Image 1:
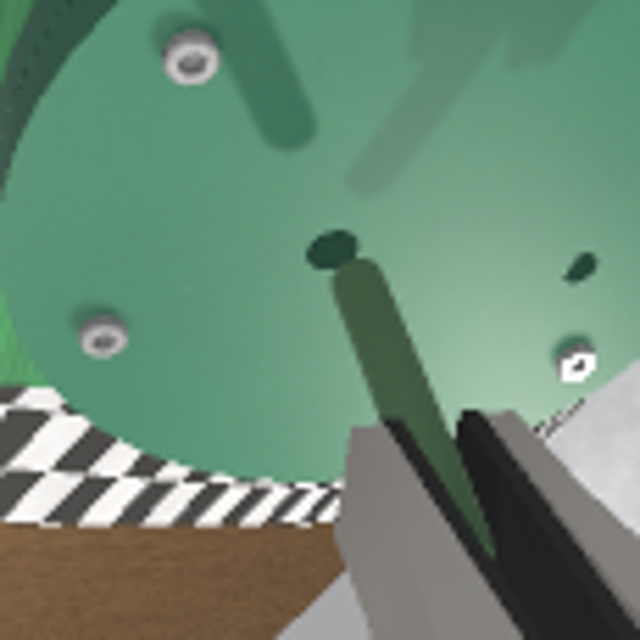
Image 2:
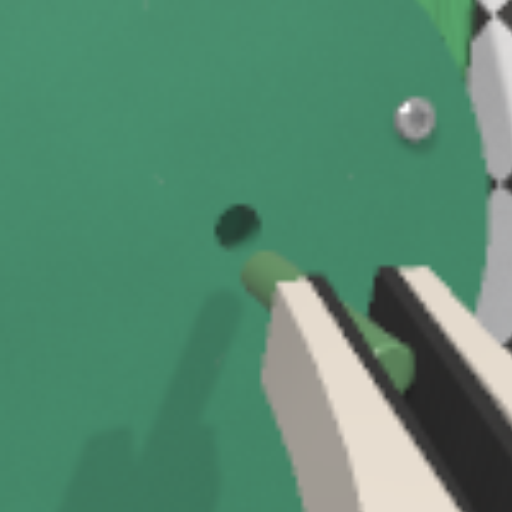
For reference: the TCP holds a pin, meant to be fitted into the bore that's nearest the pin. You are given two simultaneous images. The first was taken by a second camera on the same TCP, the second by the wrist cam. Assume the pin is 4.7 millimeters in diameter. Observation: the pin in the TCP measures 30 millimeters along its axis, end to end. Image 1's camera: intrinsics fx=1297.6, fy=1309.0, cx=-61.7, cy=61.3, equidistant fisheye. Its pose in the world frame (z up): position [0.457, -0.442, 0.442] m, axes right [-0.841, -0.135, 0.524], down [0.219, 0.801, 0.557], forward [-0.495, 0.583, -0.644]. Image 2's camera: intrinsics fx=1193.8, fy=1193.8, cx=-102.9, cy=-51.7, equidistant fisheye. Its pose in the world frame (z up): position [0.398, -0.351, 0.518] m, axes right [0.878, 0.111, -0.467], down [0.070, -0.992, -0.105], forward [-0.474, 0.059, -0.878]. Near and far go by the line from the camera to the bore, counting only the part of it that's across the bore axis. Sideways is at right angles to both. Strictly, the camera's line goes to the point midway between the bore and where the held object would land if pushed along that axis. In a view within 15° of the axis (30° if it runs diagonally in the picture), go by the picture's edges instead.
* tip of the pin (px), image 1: (355, 276)
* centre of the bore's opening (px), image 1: (333, 250)
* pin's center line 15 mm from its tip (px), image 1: (407, 408)
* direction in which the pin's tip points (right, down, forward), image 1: [-0.04, -0.55, 0.84]
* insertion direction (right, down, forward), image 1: [0.01, -0.59, 0.81]
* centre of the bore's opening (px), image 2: (238, 228)
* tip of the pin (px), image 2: (263, 272)
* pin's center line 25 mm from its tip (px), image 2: (365, 354)
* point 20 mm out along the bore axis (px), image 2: (318, 268)
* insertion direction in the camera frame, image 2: [-0.07, 0.05, 1.00]
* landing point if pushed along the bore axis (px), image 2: (239, 259)
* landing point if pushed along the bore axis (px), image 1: (338, 223)
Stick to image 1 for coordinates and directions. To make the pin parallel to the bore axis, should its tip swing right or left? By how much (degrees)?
right, 3 degrees
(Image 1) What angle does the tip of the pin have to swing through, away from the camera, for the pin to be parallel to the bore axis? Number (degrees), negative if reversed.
-2
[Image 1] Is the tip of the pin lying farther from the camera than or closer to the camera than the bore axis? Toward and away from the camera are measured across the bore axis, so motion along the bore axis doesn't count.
closer
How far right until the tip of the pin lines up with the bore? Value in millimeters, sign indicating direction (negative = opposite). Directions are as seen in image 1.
-1
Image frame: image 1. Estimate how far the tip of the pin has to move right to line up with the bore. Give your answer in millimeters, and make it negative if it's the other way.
-1
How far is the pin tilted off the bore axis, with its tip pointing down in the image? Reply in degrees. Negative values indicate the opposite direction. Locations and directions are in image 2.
-4
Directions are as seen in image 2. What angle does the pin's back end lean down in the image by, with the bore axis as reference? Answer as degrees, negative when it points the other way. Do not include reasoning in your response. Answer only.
4
